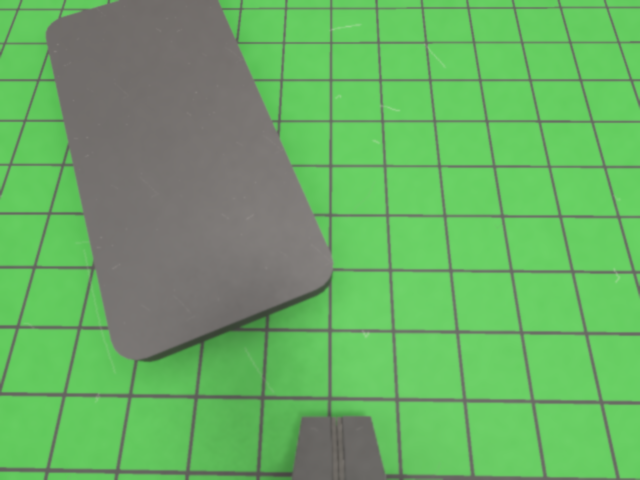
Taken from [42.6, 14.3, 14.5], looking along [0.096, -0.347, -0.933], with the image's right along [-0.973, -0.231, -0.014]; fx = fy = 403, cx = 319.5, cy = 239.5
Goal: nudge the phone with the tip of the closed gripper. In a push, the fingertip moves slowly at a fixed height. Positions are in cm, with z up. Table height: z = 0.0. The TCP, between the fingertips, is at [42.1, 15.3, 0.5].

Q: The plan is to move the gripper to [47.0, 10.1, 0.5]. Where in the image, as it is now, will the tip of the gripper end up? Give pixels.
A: [236, 246]

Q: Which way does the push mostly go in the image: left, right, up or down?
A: up

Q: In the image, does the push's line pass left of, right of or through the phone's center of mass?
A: Through it

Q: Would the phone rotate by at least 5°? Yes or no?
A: No
